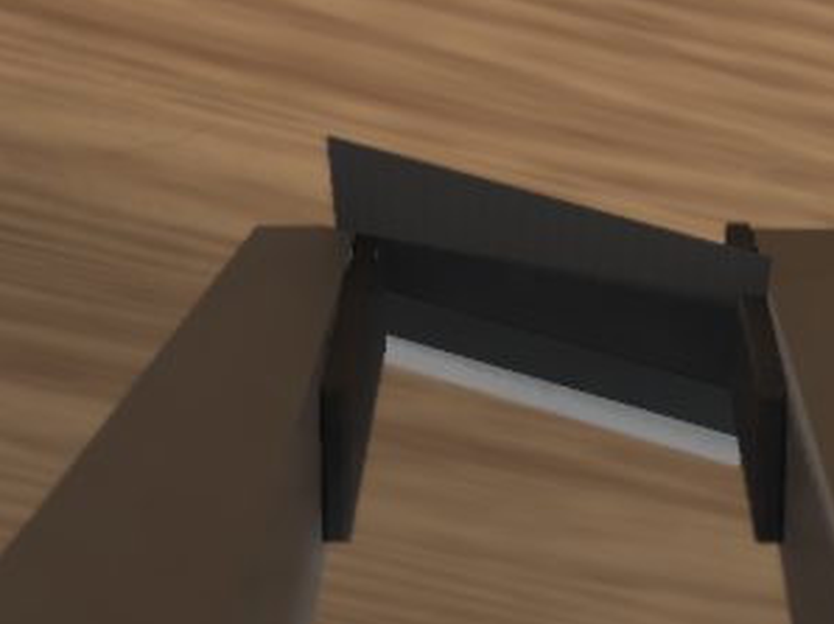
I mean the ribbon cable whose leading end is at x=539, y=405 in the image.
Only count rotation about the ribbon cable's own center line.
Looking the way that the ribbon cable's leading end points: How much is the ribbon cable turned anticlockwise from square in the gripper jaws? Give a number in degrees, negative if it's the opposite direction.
-17.4

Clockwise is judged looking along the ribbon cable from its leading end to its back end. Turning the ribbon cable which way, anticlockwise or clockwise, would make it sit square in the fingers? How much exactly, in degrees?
17.4° clockwise

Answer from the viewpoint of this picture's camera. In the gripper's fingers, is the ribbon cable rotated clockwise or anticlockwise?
Clockwise

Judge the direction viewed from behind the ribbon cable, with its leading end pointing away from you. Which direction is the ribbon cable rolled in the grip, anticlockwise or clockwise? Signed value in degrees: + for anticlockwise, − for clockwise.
-17.4
